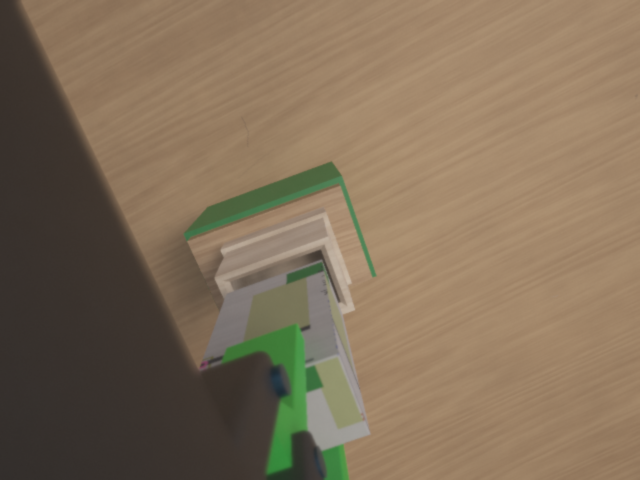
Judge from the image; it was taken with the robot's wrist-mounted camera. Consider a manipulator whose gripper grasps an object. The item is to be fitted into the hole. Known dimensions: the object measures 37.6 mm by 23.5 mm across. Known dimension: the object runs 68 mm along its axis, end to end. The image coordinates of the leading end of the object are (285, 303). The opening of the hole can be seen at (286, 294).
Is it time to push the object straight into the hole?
Yes. It's lined up and straight, so slide it straight in.
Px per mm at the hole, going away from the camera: 2.3
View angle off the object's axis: 24°
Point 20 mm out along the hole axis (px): (285, 316)
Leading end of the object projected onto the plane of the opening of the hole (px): (285, 294)
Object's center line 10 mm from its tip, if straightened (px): (284, 315)
